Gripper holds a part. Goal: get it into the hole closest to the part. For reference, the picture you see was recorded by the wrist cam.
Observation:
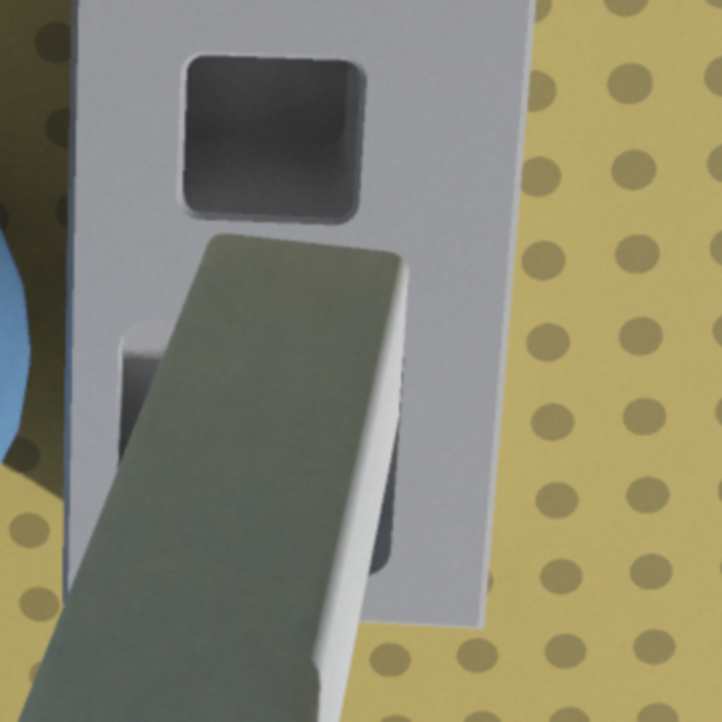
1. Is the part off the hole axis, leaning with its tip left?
no
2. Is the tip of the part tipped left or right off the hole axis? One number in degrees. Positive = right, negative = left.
9.2
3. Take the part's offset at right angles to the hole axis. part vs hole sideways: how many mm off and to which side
1.8 mm, right
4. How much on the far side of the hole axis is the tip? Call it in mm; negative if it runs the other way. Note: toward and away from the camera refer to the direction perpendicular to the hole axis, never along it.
-0.6
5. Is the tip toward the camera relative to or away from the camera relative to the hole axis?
toward
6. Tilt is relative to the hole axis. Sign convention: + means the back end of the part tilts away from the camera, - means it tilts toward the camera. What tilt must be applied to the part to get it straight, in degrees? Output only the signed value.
+1.8
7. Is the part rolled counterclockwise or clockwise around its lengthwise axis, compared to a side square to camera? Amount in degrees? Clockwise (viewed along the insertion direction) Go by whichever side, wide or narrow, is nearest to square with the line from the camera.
counterclockwise, 11.6°
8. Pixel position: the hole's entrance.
(270, 139)
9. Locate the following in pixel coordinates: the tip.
(302, 333)
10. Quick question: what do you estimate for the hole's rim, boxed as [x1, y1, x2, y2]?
[181, 56, 362, 221]
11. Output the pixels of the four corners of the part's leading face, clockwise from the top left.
(207, 230), (409, 253), (397, 434), (200, 409)
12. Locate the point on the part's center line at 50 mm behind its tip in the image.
(202, 676)
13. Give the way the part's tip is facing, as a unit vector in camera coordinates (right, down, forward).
[0.26, -0.31, 0.92]
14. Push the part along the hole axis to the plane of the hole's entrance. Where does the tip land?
(287, 132)
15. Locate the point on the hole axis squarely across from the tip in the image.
(281, 340)
